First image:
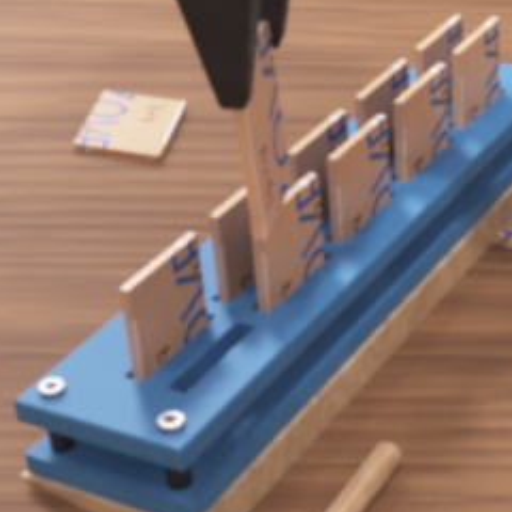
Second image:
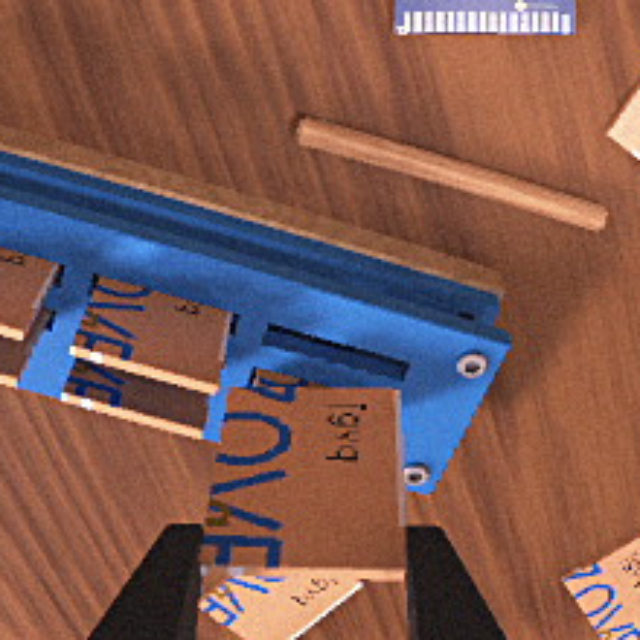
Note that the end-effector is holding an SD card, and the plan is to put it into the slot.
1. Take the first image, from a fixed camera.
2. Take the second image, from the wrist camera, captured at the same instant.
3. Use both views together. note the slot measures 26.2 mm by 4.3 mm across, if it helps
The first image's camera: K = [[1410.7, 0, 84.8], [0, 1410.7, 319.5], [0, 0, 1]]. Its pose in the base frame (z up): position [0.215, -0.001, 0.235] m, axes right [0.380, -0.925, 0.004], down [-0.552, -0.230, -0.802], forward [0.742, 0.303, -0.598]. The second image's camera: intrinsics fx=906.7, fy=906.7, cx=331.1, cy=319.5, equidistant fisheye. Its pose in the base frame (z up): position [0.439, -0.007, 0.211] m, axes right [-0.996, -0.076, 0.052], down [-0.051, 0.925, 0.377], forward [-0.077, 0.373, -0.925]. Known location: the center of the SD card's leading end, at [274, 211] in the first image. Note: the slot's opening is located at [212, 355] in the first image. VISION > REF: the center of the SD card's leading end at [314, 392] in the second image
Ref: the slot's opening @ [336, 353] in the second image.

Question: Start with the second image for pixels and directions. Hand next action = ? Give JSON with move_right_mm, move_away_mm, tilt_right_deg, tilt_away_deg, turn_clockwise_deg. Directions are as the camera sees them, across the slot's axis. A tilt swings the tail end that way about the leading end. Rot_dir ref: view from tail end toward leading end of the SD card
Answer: {"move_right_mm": 3.3, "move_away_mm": 14.1, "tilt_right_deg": 1, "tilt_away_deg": -4, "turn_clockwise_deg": 18}

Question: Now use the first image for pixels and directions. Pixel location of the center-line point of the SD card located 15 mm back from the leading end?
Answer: [262, 135]

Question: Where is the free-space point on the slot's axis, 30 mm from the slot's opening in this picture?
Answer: [195, 218]

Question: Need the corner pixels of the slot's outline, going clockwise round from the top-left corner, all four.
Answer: [166, 387], [237, 320], [256, 325], [185, 392]

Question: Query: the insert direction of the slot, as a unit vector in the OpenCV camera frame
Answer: [0.15, 0.85, 0.50]

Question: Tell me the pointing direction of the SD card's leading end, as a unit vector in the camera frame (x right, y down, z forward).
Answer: [0.20, 0.87, 0.45]

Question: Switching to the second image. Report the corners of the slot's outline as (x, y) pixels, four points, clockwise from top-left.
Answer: [268, 324], [410, 363], [401, 382], [262, 343]

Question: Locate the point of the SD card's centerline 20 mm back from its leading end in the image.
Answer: [307, 497]

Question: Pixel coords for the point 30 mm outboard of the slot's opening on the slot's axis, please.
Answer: [335, 467]

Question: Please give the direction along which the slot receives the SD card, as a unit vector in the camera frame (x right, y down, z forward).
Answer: [0.01, -0.54, 0.84]

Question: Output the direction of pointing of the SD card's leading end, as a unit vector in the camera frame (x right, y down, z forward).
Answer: [0.03, -0.59, 0.81]

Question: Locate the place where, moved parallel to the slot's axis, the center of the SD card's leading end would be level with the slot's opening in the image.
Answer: [318, 284]

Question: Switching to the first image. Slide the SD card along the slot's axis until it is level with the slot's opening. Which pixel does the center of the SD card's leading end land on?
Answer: [287, 350]

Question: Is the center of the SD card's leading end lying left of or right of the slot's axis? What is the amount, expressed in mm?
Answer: 14 mm right

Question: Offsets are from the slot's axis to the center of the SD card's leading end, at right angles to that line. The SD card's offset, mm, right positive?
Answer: 14 mm
